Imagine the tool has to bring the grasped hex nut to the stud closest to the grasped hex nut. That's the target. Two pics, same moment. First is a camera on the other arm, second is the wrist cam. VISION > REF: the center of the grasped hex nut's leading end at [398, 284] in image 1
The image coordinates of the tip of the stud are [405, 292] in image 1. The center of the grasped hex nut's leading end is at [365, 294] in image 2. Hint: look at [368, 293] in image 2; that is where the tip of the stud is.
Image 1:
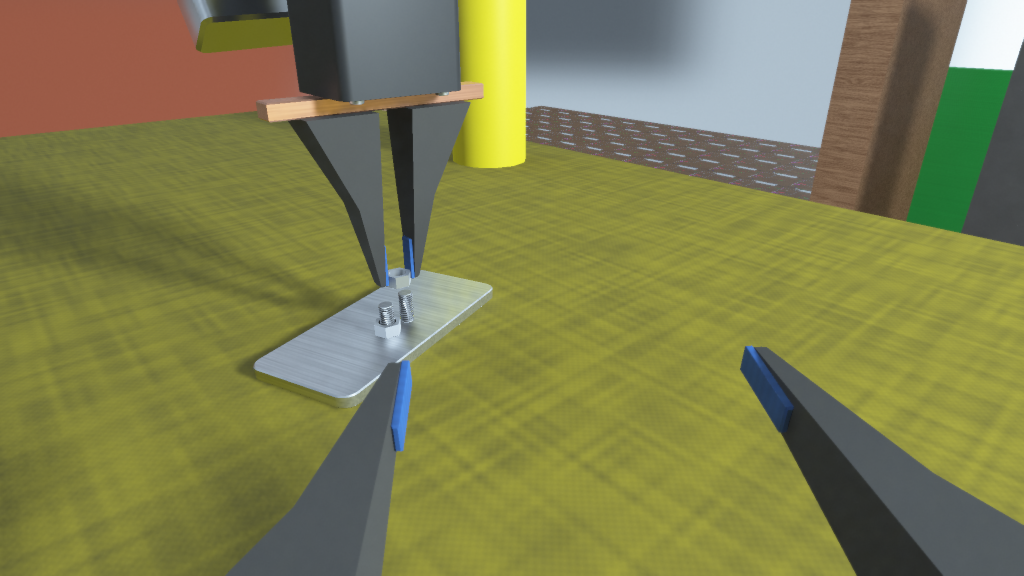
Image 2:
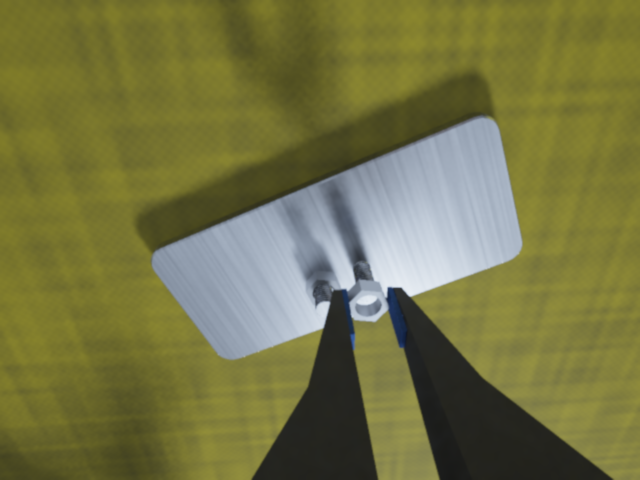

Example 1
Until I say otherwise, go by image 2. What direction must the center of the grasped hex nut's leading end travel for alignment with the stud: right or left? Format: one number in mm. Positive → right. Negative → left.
0.7
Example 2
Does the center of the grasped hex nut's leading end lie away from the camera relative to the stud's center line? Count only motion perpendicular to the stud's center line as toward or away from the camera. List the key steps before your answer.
Image 2: leading end at [365, 294], stud at [368, 293]
Image 1: leading end at [398, 284], stud at [405, 292]
Let g be the gap along the axis, d the offset away from image 2's camera, and s the offset to the right in image 2
s ≈ -0.7 mm
In image 2 it looks 0.0 mm out along the axis: 0.62 g + 0.79 d = 0.0
In image 1 it looks 3.6 mm out along the axis: 0.91 g - 0.3 d + 0.28 s = 3.6
Solving: g = 3.3 mm, d = -2.6 mm
Answer: No
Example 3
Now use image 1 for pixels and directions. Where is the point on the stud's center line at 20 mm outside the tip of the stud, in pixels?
[401, 247]
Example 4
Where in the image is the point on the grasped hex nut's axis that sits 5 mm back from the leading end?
[397, 272]
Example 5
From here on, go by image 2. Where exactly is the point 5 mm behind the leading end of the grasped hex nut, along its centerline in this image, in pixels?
[368, 306]
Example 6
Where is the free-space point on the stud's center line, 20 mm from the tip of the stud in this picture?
[380, 344]
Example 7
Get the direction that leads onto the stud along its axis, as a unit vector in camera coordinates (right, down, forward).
[-0.06, -0.50, 0.87]
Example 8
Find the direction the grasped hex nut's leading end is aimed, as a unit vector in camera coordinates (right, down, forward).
[-0.06, -0.50, 0.87]
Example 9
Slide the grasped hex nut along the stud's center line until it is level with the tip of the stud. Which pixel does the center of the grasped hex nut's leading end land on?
[363, 287]
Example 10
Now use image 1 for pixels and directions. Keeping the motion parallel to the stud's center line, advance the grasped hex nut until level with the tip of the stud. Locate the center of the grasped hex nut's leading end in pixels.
[399, 291]
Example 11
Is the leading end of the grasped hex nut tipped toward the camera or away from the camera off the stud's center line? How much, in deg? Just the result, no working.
0°
